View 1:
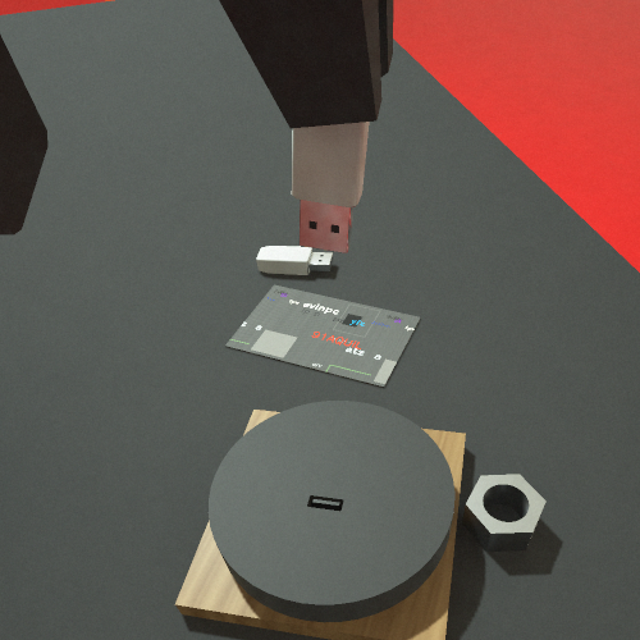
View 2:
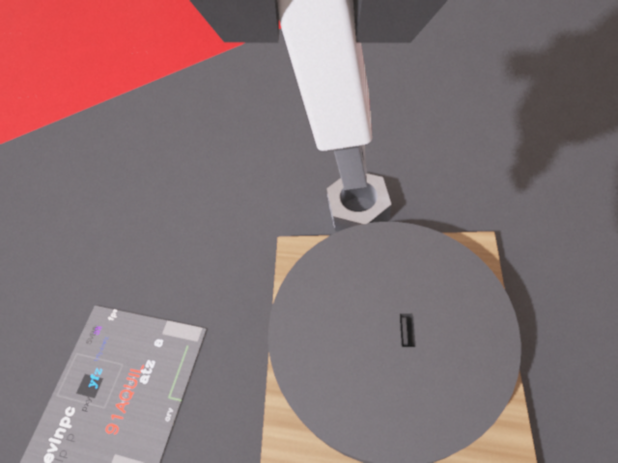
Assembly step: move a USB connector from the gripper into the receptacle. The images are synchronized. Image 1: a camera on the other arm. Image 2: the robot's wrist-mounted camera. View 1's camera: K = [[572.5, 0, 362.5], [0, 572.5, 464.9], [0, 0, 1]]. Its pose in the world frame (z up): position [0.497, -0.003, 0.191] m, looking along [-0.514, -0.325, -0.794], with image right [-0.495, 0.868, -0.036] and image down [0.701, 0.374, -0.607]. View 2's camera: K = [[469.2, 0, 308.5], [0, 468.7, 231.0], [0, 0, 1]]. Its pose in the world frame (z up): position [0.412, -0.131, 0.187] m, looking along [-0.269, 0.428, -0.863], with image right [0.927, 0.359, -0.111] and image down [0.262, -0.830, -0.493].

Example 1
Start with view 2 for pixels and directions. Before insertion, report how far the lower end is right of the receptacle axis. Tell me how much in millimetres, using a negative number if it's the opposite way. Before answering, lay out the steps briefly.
Lower end at (354, 166), receptacle at (407, 329)
Gap along the axis ≈ 90.4 mm
Pushed straight in, it lands at (361, 318)
Its miss has a component of 47.0 px left
Scale that way ≈ 2.83 px/mm
Offset = 47.0 / 2.83 = 16.6 mm
Answer: -16.6
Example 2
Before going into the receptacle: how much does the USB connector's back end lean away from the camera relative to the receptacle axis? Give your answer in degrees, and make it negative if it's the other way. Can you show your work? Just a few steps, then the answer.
Lower end at (354, 166)
30 mm back along its center line: (323, 26)
If it were straight, that would be at (349, 37)
The difference has a component of 13.9 px away from the camera
At about 4.67 px/mm, that's 13.9 / 4.67 = 3.0 mm
Its back end leans asin(3.0 / 30) = 6° that way, so its lower end points towards the camera
Answer: 6
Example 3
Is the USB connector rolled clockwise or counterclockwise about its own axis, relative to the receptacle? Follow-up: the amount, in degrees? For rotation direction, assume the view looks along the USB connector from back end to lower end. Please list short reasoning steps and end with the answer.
Across its lower end, its midline runs from (343, 168) to (366, 164)
Matched to the receptacle, that would run from (343, 167) to (366, 165)
So it's rolled about 2° counterclockwise
Answer: counterclockwise, 2 degrees
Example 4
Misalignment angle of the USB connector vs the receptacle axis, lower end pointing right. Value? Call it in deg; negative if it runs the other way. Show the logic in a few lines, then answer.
Lower end at (354, 166)
30 mm back along its center line: (323, 26)
If it were straight, that would be at (349, 37)
The difference has a component of 28.6 px left
At about 6.85 px/mm, that's 28.6 / 6.85 = 4.2 mm
Its back end leans asin(4.2 / 30) = 8° that way, so its lower end points right
Answer: 8
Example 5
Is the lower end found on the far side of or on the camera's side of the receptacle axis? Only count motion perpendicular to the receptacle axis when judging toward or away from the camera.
far side
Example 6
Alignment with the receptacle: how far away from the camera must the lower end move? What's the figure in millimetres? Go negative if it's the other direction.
-2.2
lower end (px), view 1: (324, 246)
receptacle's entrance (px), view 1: (325, 503)
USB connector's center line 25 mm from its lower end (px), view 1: (330, 133)
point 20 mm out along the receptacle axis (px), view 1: (320, 469)
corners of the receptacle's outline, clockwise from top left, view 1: (310, 495), (344, 499), (341, 511), (306, 506)
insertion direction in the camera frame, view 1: [0.04, 0.61, 0.79]
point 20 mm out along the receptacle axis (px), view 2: (411, 310)
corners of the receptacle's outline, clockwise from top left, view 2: (399, 313), (413, 313), (415, 347), (401, 347)
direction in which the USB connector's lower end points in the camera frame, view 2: [0.23, 0.58, 0.78]
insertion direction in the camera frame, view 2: [0.11, 0.49, 0.86]
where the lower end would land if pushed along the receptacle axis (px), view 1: (346, 468)
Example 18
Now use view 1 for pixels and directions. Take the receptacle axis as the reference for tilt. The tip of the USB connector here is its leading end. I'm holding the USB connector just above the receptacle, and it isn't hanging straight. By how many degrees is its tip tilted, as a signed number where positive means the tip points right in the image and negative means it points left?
-9°
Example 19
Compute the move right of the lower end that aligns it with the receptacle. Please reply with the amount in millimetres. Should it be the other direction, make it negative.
-9.1
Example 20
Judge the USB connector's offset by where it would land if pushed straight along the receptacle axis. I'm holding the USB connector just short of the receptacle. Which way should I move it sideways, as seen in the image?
Left.
